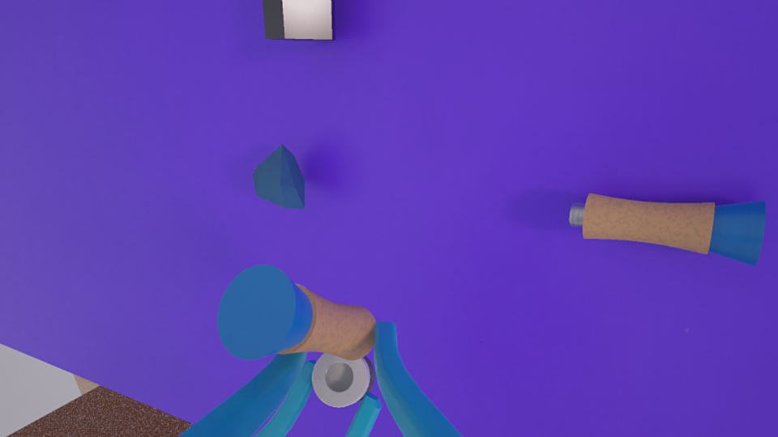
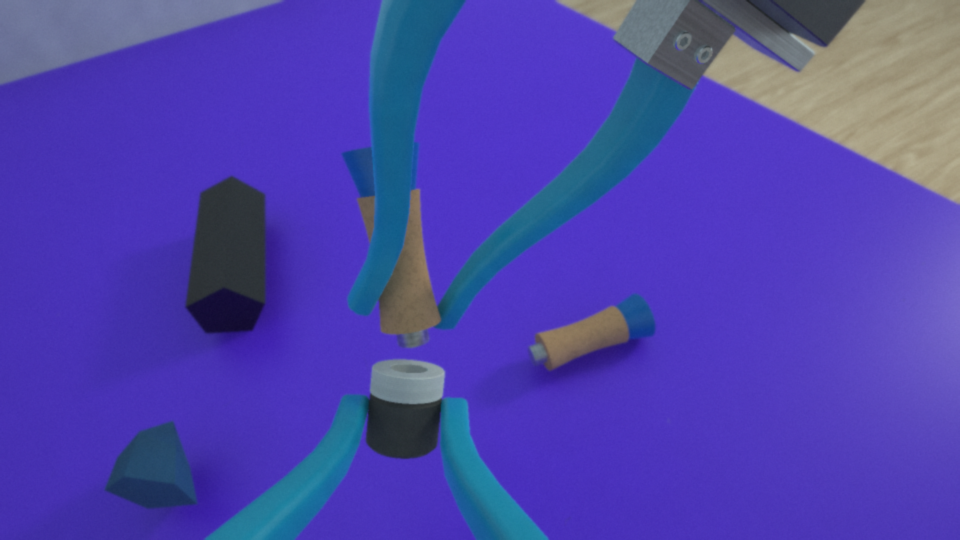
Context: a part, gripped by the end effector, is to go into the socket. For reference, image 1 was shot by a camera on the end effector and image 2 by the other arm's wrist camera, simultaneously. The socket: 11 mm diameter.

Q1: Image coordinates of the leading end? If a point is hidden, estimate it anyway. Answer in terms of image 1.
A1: [359, 333]

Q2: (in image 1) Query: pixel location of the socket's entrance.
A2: [339, 376]

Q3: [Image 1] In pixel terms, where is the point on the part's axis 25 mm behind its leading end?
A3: [328, 326]

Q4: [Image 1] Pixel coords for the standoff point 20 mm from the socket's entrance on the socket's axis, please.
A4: [327, 377]

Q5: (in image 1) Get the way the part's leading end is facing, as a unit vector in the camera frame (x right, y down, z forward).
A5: [0.37, 0.33, 0.87]

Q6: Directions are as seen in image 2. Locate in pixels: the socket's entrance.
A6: [408, 368]

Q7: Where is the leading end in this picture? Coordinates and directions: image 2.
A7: [413, 342]

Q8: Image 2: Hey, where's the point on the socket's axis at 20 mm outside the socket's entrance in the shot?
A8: [415, 302]

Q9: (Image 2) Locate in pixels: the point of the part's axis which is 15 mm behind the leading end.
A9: [406, 299]

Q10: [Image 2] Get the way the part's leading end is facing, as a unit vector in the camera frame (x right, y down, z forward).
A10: [0.14, 0.97, 0.18]

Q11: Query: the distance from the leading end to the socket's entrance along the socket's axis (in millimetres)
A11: 4

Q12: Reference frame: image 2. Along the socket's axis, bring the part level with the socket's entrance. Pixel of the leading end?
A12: [412, 355]

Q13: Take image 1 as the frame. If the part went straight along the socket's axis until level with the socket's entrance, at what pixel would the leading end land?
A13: [361, 334]

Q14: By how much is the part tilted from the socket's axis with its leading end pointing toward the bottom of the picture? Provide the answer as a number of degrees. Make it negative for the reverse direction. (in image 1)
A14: 1

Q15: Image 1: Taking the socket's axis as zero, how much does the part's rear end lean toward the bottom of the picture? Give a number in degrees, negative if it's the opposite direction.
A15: -1

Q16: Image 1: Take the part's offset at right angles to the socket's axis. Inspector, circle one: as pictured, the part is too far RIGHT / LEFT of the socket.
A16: Right

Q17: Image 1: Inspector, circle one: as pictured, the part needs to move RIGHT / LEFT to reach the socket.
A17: Left

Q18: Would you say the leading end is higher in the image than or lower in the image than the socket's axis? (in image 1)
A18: Higher

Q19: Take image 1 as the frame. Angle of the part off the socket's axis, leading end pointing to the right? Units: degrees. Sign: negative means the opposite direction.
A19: 16

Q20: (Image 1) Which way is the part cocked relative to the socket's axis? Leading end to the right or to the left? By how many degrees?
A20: 16° right

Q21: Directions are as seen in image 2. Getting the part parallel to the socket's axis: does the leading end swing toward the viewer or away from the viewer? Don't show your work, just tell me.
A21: Toward
